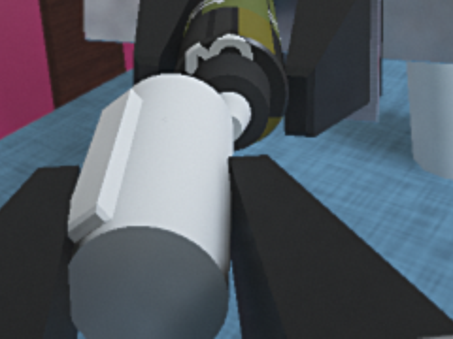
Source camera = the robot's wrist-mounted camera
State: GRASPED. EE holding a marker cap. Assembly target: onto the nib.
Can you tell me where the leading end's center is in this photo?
(173, 126)
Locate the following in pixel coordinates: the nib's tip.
(227, 128)
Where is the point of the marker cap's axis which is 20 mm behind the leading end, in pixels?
(159, 214)
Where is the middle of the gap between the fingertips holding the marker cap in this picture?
(155, 198)
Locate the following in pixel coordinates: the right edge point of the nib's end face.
(241, 130)
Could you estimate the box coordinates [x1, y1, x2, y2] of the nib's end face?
[214, 115, 241, 141]
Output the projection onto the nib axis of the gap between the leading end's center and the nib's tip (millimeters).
2
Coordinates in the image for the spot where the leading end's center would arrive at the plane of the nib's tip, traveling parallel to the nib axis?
(174, 122)
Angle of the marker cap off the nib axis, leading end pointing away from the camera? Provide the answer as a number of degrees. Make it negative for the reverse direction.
-9
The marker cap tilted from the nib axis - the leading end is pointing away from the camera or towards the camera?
Towards
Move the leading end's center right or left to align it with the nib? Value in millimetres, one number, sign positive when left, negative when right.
-9
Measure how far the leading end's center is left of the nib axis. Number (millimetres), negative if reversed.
+9
